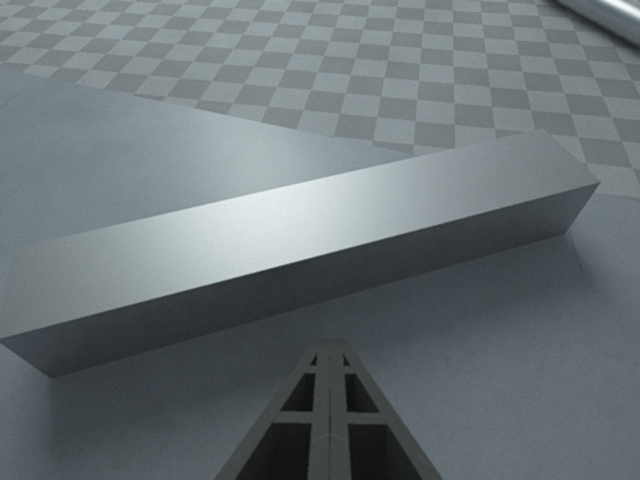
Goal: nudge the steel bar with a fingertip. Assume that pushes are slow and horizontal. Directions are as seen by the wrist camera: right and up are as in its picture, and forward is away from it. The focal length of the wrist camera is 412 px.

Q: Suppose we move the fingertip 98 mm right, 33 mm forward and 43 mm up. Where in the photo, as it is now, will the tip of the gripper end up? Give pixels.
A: (610, 209)

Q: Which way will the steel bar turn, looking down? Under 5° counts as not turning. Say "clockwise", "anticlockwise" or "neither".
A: neither

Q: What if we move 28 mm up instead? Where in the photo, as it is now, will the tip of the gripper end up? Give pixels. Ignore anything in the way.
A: (330, 256)

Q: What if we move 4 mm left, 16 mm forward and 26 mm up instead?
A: (315, 261)

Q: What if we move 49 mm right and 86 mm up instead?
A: (513, 37)

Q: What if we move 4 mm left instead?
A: (313, 360)
